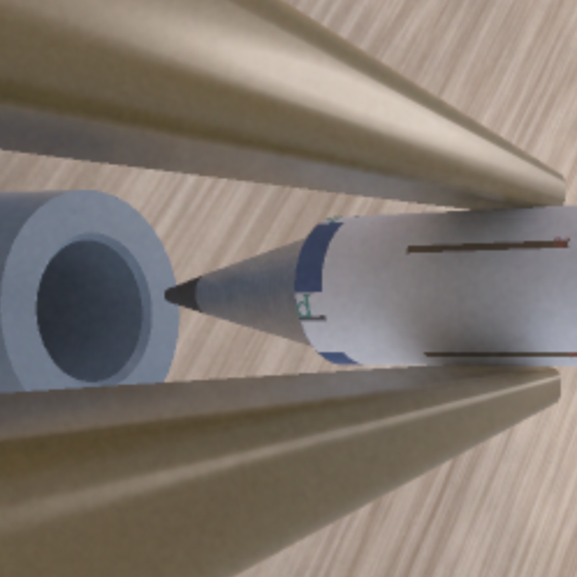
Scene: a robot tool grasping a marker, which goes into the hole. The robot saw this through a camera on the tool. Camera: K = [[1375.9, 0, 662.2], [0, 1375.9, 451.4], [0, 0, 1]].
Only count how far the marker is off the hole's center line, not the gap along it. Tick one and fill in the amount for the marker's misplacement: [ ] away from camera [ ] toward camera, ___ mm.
Away from camera, 0.8 mm

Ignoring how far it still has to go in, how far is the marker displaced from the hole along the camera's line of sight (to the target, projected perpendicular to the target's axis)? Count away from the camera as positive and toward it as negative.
+0.8 mm

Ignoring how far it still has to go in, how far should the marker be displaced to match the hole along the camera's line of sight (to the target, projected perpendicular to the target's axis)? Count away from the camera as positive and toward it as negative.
-0.8 mm

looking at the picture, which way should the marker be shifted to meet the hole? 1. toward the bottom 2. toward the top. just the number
1

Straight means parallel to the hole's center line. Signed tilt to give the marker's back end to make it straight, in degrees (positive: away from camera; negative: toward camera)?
+3°
